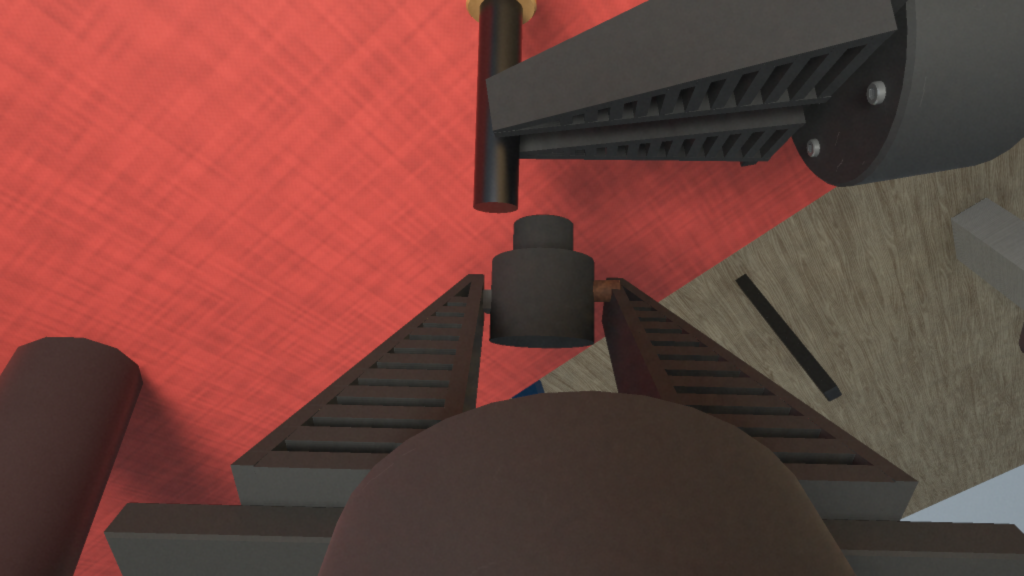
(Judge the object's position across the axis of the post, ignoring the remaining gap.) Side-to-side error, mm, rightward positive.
13.3 mm
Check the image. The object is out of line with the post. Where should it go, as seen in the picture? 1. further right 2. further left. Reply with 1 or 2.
2
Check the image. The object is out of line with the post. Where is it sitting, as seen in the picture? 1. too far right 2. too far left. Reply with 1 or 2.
1
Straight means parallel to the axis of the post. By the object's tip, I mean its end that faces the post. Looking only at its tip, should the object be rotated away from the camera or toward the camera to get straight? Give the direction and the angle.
Toward the camera, 7°
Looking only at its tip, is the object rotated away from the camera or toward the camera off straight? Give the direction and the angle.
Away from the camera, 7°
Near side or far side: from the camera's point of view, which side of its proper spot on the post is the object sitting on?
Far side
